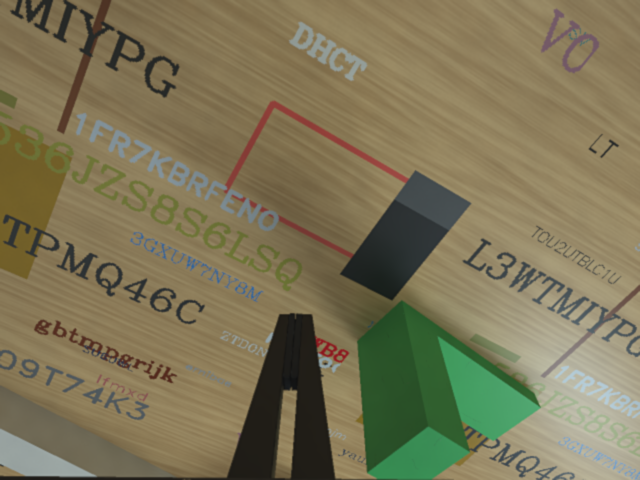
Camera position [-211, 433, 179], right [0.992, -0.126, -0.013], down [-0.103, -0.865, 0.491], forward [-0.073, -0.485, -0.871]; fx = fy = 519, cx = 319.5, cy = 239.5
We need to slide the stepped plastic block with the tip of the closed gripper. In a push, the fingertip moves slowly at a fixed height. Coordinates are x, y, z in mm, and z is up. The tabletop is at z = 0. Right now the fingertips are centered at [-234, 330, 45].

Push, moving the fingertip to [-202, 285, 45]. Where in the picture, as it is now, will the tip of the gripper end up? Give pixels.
[400, 408]

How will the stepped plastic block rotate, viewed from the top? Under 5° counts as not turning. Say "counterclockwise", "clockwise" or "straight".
straight

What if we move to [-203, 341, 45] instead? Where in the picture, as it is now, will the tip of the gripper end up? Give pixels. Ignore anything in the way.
[389, 280]
